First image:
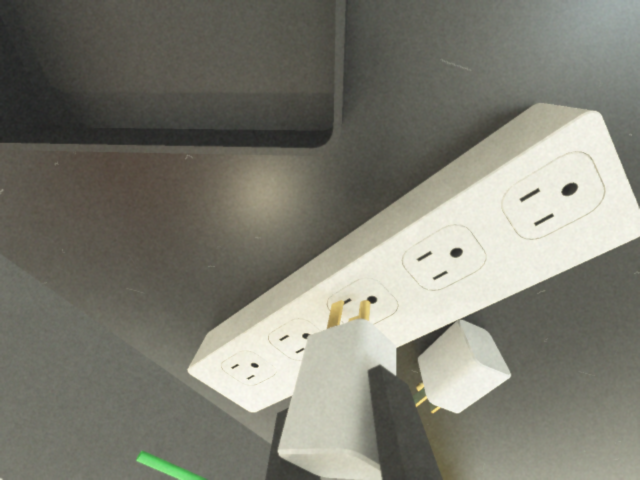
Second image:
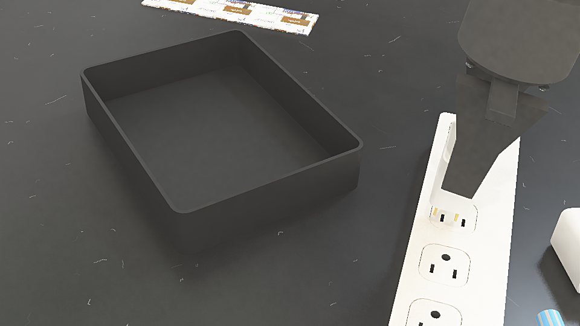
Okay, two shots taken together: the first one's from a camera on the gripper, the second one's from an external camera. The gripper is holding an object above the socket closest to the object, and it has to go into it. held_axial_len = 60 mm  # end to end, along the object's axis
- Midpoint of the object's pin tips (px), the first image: (355, 306)
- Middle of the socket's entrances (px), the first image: (362, 305)
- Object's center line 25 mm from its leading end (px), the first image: (348, 357)
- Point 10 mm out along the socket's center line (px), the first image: (362, 321)
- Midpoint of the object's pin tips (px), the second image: (447, 208)
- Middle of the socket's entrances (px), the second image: (453, 214)
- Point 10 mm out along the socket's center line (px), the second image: (456, 202)
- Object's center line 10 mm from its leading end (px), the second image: (450, 198)
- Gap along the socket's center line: 0.46 cm
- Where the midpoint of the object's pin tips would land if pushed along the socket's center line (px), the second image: (445, 213)
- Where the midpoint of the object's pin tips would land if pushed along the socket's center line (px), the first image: (354, 299)
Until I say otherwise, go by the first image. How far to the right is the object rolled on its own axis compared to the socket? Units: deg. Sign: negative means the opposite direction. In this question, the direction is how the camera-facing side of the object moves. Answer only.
1
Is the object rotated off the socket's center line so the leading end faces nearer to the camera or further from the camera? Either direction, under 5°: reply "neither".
Nearer
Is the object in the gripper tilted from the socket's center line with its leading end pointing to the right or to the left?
Right
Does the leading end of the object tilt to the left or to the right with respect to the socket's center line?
Right
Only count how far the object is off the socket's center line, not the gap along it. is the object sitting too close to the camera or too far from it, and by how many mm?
too close to the camera, 3.7 mm
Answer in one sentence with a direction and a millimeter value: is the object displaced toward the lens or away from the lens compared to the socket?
It is displaced 3.7 mm toward the lens.
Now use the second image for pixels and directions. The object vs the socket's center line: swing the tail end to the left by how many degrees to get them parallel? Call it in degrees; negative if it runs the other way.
3
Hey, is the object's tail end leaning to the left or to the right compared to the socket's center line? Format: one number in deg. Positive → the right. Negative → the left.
3
